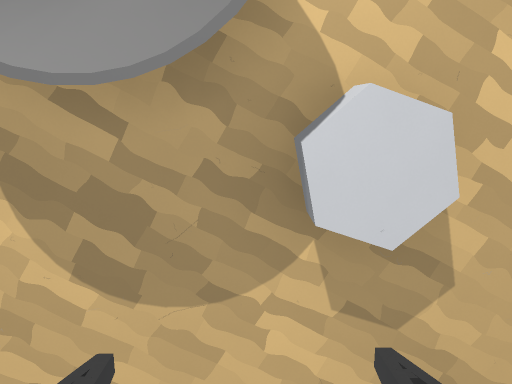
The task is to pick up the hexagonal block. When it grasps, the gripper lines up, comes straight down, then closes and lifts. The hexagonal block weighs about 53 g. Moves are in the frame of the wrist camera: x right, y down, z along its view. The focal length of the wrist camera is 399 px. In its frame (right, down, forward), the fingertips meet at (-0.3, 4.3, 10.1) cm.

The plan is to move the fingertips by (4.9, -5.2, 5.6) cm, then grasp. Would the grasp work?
Yes.
